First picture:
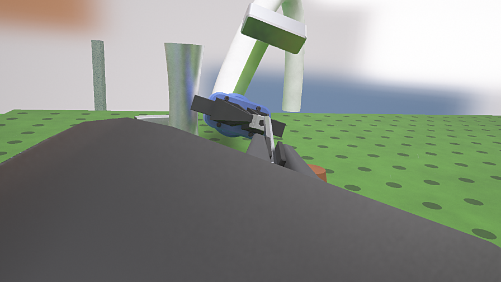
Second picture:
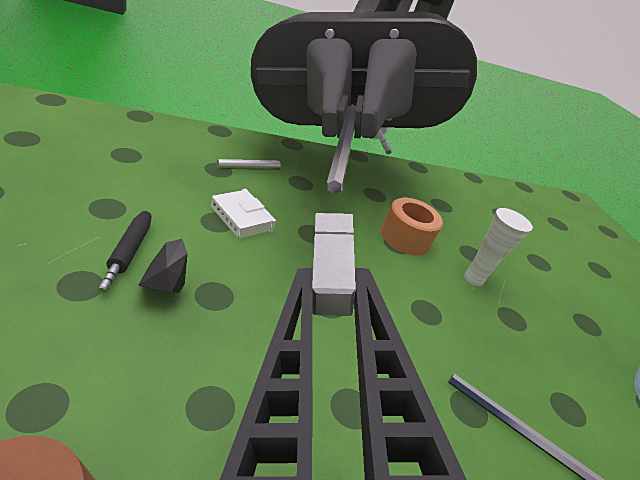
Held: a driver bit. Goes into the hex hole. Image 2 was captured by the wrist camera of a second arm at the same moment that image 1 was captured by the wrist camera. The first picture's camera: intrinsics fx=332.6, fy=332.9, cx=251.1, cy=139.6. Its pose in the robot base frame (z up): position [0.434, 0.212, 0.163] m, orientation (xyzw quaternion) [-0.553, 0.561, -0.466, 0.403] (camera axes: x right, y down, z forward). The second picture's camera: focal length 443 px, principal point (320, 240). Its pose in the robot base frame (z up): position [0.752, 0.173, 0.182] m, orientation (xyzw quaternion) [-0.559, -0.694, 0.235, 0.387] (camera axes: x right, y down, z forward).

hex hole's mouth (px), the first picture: (262, 123)
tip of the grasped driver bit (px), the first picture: (267, 118)
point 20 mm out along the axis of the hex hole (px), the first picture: (268, 124)
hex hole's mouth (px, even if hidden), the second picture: (333, 226)
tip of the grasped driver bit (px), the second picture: (334, 187)
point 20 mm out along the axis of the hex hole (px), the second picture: (333, 176)
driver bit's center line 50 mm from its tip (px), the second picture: (347, 130)
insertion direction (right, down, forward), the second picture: [-0.02, 0.73, -0.69]
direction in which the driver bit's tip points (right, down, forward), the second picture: [-0.12, 0.51, -0.85]
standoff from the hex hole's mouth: 11 mm
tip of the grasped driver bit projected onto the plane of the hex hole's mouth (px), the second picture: (334, 216)
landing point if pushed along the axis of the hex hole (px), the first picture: (263, 118)

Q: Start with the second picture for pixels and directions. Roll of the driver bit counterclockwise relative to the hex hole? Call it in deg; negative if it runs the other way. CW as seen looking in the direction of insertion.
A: -2

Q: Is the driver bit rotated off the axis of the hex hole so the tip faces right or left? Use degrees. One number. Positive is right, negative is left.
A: -5

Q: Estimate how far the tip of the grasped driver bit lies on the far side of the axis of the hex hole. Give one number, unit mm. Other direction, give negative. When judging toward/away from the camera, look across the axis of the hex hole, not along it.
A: -4

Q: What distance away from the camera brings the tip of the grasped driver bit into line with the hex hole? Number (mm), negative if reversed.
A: 4

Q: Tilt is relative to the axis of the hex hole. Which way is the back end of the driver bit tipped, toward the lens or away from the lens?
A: Away from the lens

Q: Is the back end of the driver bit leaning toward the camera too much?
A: No

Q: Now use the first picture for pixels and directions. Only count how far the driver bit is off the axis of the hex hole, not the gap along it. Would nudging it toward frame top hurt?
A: Yes

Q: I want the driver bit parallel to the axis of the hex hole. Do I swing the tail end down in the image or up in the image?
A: up

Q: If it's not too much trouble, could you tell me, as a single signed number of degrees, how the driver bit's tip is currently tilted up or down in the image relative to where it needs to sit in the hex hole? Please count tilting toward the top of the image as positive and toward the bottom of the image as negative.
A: +13°
